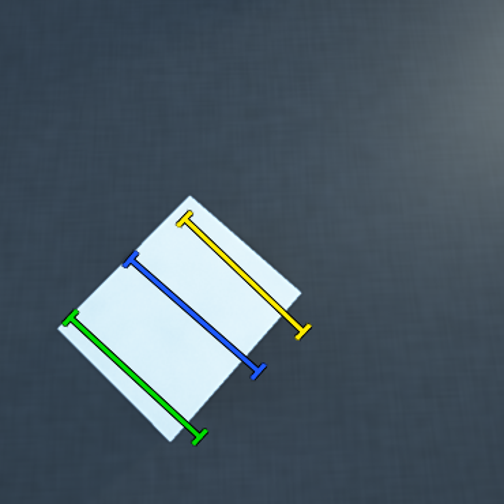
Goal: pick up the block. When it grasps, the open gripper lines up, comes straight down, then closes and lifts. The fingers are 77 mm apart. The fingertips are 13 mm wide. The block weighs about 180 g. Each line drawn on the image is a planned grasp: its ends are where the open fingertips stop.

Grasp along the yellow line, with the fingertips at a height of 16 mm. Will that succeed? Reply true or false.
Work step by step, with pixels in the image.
Open fingertips: (184, 218) and (303, 331)
Way in: clear.
The fingers overlap it by 35 mm from their tips.
Width at the pads: 57 mm
Once gripped, the pads press on it head-on.
Weight: about 180 g
Center of mass: (188, 316), 33 mm horizontally from the middle of where it's gripped
The pads can hold that.
Answer: true
